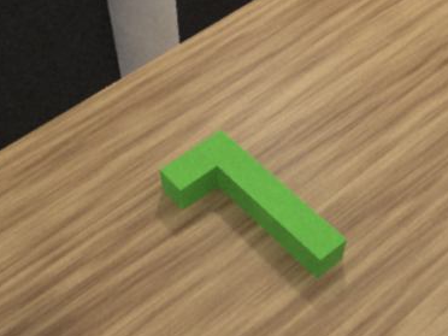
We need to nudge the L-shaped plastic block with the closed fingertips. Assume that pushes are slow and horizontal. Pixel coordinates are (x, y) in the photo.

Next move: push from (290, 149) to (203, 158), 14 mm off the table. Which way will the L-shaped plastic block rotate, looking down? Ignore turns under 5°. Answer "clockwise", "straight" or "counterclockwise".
counterclockwise
